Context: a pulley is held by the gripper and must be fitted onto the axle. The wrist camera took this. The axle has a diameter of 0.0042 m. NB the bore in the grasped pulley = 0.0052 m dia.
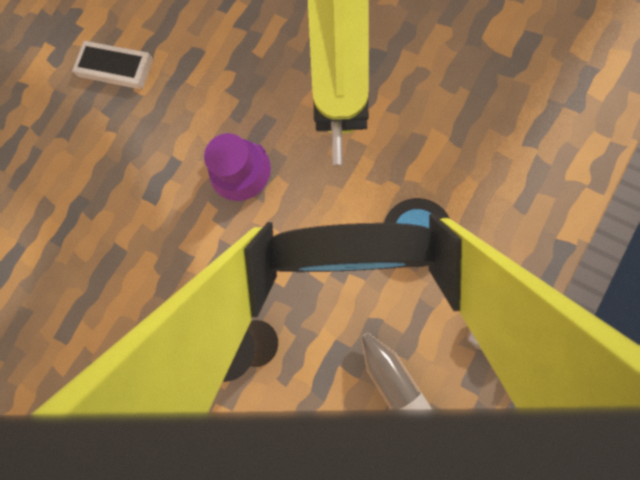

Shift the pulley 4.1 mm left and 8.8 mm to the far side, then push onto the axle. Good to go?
Not yet. Swing the pulley's back end 3° to the near side, pivoting on its leading end. Then make that move, and guide it straight on.

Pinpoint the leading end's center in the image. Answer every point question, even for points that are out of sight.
(350, 235)

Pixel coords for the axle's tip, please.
(337, 166)

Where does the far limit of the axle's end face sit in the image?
(337, 167)

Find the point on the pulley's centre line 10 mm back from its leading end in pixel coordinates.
(351, 263)

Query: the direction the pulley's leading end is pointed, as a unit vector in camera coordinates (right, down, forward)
[-0.04, -0.99, 0.12]

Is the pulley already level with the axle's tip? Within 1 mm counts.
no

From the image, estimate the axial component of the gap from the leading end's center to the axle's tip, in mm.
29.7 mm

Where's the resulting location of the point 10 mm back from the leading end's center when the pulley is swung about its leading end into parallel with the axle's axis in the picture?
(350, 263)
